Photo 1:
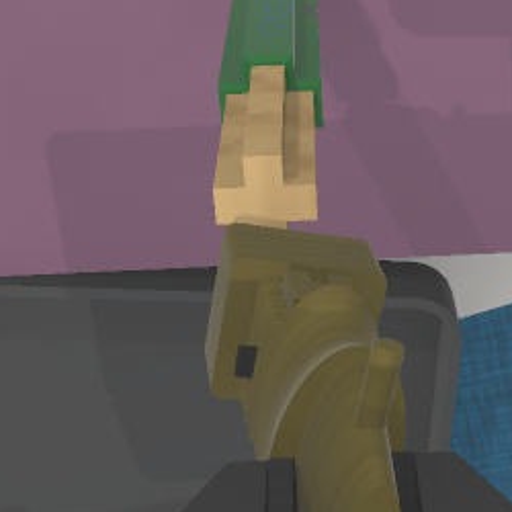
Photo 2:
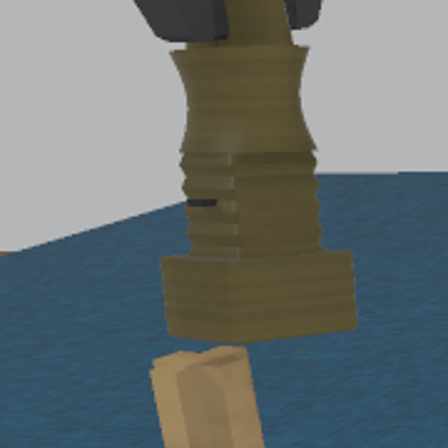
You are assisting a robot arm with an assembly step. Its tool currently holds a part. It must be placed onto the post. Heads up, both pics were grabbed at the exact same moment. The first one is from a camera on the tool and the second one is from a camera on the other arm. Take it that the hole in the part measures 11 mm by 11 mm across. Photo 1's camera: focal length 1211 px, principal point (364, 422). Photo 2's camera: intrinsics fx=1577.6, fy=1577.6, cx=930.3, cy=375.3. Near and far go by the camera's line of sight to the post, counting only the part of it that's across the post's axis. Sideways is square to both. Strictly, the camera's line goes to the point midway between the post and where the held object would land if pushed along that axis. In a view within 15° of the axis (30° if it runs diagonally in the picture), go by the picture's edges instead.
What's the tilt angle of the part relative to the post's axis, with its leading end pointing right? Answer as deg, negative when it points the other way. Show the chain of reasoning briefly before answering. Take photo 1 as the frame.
Leading end at (286, 297)
30 mm back along its center line: (333, 457)
If it were straight, that would be at (283, 471)
The difference has a component of 49.6 px right
At about 12.32 px/mm, that's 49.6 / 12.32 = 4.0 mm
Its back end leans asin(4.0 / 30) = 8° that way, so its leading end points left
Answer: -8
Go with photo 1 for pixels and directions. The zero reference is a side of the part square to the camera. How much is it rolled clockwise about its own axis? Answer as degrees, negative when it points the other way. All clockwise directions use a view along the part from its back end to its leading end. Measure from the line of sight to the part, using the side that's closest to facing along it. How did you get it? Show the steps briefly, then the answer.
Across its leading end, its midline runs from (213, 289) to (357, 306)
Square to the camera, that would run from (216, 318) to (356, 277)
So it's rolled about 25° clockwise
Answer: 25
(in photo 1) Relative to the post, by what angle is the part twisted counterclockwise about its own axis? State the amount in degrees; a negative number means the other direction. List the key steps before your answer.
Across its leading end, its midline runs from (213, 289) to (357, 306)
Matched to the post, that would run from (213, 306) to (358, 290)
So it's rolled about 14° clockwise
Answer: -14
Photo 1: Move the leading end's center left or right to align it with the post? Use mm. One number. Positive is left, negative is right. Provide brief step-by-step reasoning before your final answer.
Leading end at (286, 297), post at (265, 204)
Gap along the axis ≈ 3.3 mm
Pushed straight on, it lands at (286, 283)
Its miss has a component of 23.8 px right
Scale that way ≈ 9.83 px/mm
Offset = 23.8 / 9.83 = 2.4 mm
Answer: 2.4
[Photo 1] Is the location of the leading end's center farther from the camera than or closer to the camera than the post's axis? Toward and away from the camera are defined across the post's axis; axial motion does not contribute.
farther
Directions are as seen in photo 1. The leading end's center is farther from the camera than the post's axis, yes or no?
yes
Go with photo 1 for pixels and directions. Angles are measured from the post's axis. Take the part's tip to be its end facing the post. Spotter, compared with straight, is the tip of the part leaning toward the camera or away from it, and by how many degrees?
Away from the camera, 3°
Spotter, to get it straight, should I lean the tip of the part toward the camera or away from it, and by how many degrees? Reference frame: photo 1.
Toward the camera, 3°
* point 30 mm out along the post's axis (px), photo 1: (257, 358)
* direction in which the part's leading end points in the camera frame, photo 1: [-0.18, -0.52, 0.84]
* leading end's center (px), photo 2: (263, 332)
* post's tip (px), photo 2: (199, 359)
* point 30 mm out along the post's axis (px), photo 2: (148, 91)
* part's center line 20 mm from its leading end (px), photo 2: (247, 151)
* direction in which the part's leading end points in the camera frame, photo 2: [0.02, 0.99, 0.16]
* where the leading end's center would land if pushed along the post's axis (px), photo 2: (268, 360)
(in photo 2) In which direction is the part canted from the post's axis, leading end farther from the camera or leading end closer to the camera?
closer
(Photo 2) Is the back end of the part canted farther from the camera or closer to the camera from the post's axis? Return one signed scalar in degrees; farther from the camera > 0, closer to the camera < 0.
7
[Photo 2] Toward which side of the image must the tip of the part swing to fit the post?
Right
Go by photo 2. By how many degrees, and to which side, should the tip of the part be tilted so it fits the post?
5° to the right
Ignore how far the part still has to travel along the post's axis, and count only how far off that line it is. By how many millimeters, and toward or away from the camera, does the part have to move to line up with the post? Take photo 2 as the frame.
5.6 mm away from the camera.
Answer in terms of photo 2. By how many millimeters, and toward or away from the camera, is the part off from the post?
5.6 mm toward the camera.
